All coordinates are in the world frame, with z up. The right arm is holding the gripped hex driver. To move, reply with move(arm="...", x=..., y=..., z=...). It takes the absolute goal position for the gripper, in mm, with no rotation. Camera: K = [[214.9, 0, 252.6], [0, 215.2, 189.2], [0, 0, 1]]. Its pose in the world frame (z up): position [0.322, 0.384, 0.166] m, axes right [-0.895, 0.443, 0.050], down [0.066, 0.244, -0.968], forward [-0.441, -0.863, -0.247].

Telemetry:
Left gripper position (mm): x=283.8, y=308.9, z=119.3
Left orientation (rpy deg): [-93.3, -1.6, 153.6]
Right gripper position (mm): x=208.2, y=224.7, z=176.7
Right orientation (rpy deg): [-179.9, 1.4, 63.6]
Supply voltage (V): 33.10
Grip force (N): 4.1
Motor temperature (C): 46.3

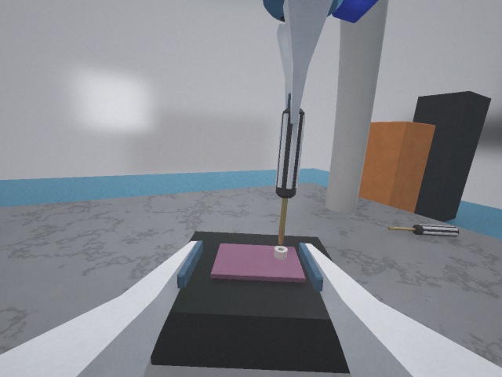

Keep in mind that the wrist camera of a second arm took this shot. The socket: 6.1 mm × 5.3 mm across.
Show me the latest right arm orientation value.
[-179.9, 1.4, 63.6]
